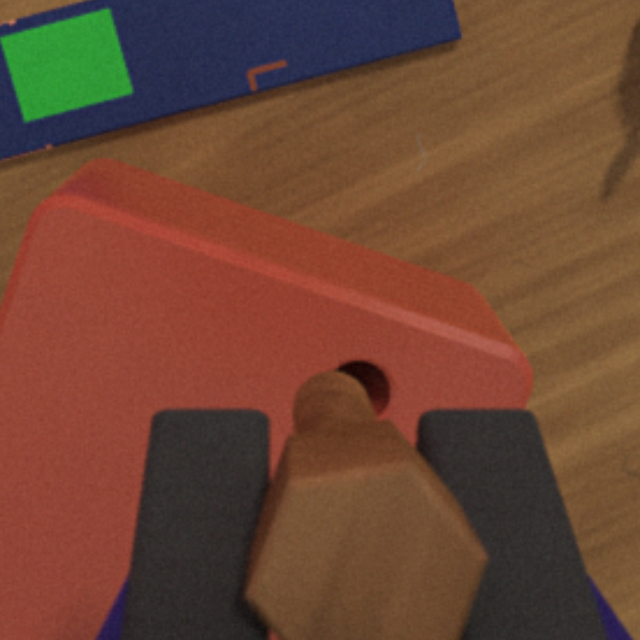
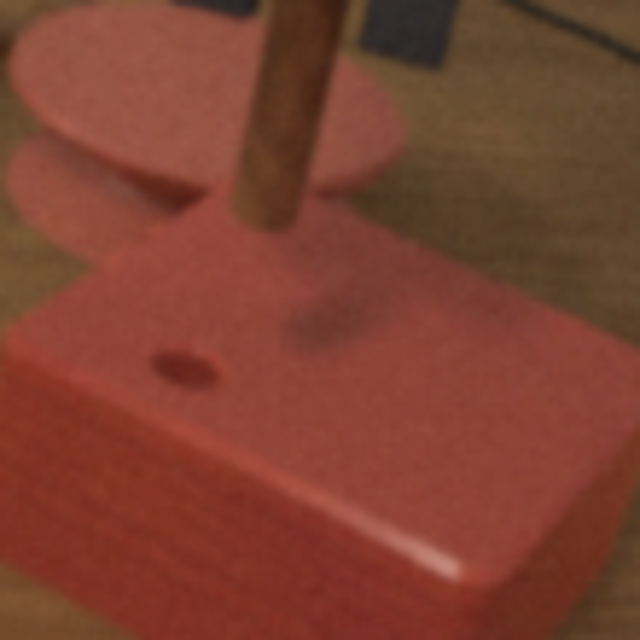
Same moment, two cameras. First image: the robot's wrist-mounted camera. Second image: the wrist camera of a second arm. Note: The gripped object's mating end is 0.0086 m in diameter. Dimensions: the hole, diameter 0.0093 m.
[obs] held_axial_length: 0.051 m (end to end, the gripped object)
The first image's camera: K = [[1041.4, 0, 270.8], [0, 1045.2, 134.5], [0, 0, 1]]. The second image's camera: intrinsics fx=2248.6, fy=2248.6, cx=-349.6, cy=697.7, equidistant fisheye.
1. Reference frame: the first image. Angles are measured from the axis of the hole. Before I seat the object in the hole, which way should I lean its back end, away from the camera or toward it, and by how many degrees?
Away from the camera, by 11 degrees.
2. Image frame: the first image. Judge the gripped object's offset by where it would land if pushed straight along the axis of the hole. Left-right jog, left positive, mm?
-4 mm
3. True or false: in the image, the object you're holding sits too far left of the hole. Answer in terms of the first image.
True
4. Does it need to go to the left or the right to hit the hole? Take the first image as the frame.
right
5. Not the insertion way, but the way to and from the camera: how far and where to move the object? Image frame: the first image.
11 mm farther from the camera
